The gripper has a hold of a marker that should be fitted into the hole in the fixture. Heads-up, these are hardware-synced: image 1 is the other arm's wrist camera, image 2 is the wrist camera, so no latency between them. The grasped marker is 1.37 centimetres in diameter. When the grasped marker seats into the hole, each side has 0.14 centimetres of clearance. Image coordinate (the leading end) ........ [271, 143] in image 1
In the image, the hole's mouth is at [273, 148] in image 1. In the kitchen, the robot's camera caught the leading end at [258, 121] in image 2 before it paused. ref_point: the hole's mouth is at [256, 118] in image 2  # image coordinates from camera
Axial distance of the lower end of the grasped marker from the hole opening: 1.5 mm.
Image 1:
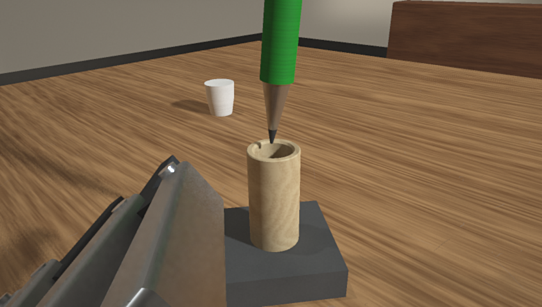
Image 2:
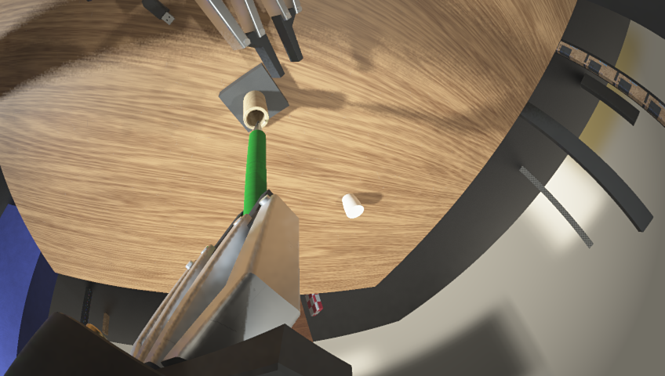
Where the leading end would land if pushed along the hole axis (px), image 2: [258, 120]
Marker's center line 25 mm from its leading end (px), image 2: [257, 135]
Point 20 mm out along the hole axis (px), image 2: [257, 128]
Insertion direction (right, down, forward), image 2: [-0.31, -0.65, 0.69]
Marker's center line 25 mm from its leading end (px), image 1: [276, 85]
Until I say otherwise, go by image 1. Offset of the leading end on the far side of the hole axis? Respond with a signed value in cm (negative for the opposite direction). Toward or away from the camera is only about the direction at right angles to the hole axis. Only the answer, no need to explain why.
0.27
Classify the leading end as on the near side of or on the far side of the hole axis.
Far side
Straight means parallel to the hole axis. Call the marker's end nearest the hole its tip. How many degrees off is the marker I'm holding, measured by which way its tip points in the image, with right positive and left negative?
-5.1°
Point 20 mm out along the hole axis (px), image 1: [272, 103]
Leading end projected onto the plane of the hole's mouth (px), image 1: [271, 146]
